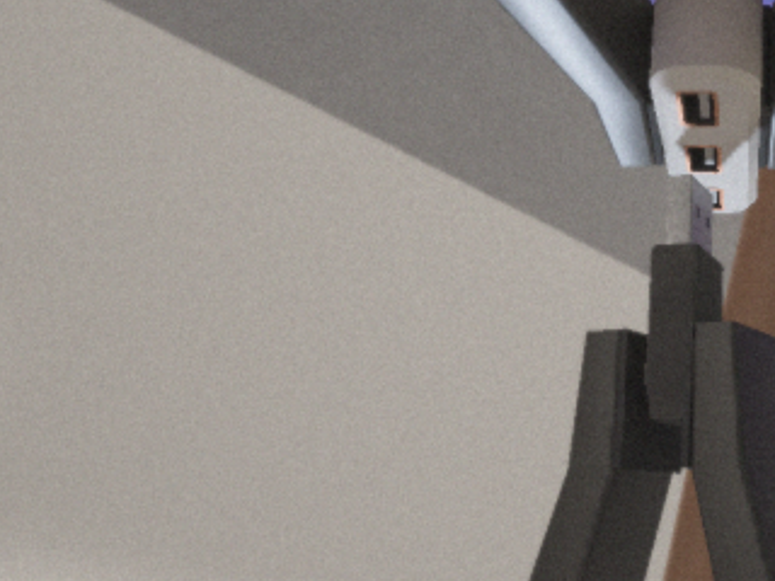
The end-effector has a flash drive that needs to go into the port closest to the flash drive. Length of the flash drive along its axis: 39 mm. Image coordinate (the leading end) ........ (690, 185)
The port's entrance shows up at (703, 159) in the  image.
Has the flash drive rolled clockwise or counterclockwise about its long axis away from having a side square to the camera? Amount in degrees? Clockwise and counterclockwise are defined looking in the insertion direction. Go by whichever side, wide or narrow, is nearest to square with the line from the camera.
Counterclockwise, 18°
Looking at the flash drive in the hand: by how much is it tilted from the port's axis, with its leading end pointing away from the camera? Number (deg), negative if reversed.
-1
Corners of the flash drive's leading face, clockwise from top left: (666, 175), (692, 173), (713, 195), (689, 196)
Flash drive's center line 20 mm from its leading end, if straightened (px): (686, 302)
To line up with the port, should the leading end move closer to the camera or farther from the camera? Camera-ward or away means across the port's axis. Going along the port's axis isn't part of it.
Closer
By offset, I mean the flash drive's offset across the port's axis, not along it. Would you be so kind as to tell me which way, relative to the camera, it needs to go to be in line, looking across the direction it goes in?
Toward the camera
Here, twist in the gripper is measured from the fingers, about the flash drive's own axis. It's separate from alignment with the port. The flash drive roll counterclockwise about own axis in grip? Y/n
No
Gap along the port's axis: 3.8 mm
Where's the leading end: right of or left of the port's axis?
Left
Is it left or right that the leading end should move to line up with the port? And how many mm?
Right, 2.0 mm
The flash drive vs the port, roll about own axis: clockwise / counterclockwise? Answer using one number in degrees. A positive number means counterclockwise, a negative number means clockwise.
15
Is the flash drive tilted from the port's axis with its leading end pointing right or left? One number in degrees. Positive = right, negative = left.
0
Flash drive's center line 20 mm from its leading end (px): (687, 303)
